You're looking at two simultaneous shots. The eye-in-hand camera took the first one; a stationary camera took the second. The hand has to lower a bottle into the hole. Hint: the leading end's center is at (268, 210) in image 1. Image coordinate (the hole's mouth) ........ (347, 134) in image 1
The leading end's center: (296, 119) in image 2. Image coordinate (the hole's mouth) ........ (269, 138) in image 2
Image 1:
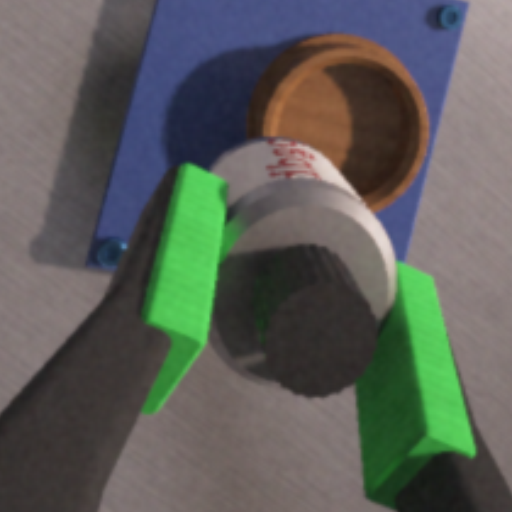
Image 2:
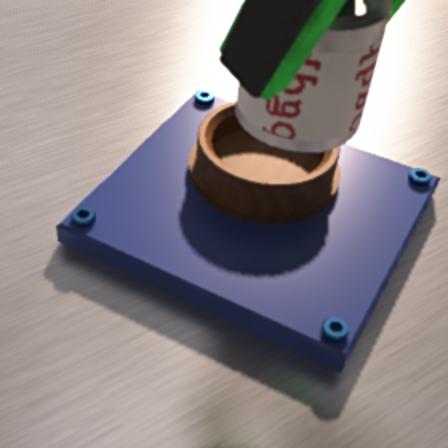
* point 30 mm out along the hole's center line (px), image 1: (388, 173)

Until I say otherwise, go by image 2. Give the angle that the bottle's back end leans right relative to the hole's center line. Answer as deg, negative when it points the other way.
0
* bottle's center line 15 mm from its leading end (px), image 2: (306, 64)
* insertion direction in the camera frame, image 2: [-0.06, 0.66, 0.74]
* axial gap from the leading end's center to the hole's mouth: 23 mm
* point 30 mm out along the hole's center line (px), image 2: (284, 43)
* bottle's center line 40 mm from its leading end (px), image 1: (312, 317)
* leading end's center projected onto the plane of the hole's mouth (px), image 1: (253, 173)
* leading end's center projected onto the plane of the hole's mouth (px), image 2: (282, 192)

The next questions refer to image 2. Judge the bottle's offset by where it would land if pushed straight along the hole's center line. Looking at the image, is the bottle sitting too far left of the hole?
No

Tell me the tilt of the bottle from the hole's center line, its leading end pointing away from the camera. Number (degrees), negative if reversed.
0

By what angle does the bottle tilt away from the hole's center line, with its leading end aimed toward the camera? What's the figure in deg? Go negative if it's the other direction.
0

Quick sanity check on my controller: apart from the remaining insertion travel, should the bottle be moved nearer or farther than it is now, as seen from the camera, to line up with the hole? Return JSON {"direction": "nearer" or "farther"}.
{"direction": "farther"}

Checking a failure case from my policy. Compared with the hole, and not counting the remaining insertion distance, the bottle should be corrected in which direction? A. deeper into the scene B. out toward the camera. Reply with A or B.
A
